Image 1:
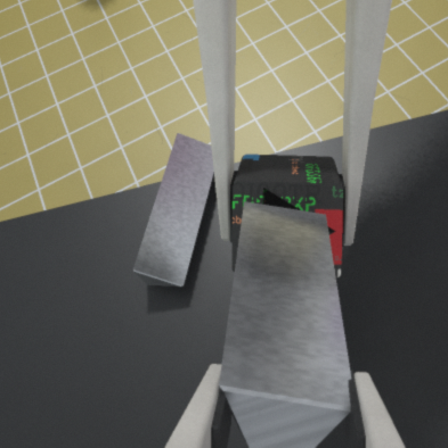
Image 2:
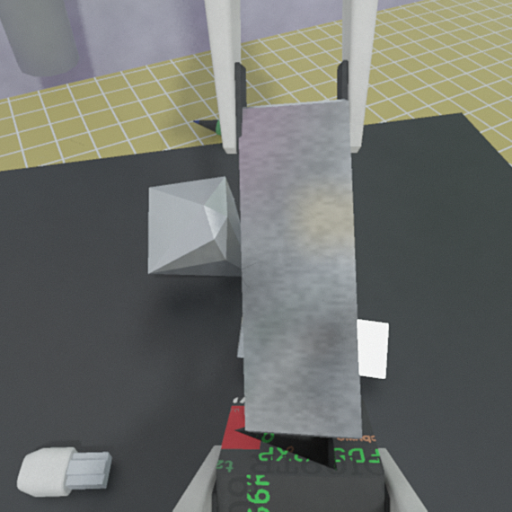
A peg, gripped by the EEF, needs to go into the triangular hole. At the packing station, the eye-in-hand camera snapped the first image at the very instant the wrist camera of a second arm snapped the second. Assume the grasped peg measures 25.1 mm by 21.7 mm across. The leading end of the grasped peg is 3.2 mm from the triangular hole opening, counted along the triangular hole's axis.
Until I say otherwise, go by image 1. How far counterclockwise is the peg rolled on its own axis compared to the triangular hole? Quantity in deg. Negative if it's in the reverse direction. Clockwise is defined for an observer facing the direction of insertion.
22.0
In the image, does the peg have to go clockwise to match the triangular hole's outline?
Yes.
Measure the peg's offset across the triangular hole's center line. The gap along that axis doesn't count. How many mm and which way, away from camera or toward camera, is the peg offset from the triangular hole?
1 mm toward the camera.
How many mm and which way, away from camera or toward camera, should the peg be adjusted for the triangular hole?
1 mm away from the camera.
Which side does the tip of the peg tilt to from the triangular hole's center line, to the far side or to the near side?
near side
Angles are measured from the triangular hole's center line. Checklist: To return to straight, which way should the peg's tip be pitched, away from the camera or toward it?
The tip should be pitched 7.3° away from the camera.
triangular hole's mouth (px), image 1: (287, 229)
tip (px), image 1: (281, 228)
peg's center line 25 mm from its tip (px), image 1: (281, 277)
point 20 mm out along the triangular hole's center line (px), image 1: (286, 257)
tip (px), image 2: (306, 421)
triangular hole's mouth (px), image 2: (298, 431)
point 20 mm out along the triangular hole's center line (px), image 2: (297, 347)
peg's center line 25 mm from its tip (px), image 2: (302, 311)
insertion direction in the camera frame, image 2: [0.02, 1.00, 0.06]
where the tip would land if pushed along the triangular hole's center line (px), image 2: (306, 435)
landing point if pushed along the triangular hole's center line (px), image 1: (281, 224)
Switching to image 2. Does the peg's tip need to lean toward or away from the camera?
It needs to lean away from the camera.
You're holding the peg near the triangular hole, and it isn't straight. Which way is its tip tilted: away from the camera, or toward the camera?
toward
